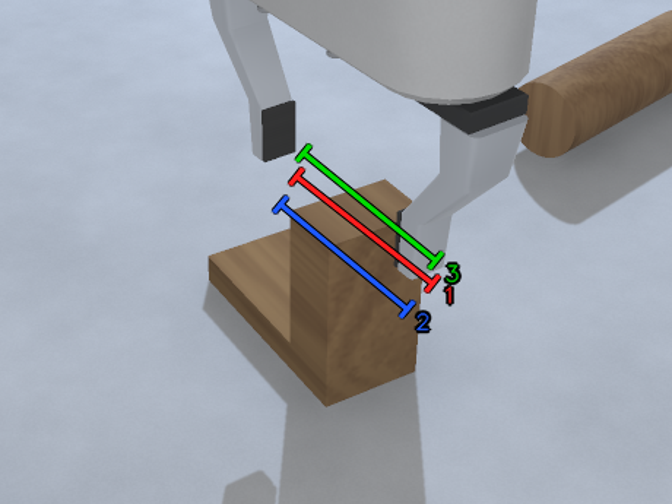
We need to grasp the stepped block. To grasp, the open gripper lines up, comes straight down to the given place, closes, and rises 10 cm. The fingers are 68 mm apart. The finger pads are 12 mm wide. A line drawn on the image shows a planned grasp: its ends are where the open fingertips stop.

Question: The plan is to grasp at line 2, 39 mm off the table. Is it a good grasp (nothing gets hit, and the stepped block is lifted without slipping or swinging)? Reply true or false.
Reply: true
